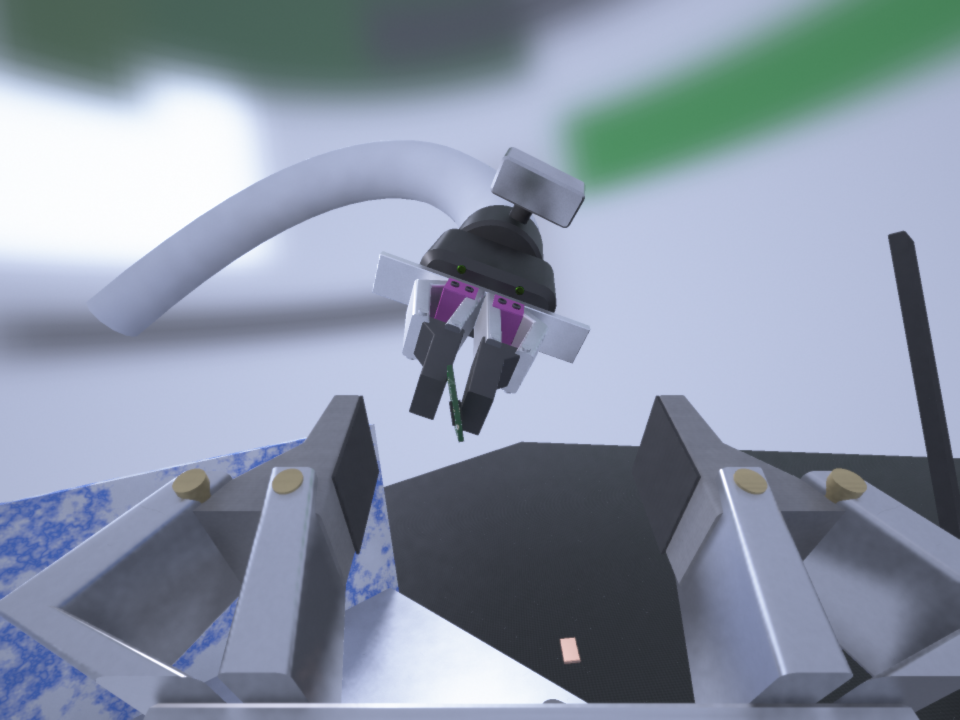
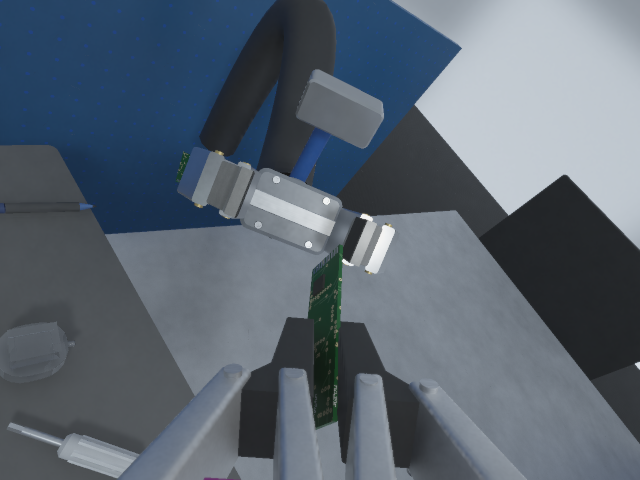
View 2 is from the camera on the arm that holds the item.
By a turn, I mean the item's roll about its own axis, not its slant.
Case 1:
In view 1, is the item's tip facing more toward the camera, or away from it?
Toward
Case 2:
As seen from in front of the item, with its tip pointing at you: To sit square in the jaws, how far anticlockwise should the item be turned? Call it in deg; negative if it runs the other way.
-27.9
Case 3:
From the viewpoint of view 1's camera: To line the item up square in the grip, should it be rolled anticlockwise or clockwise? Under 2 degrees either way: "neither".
Clockwise
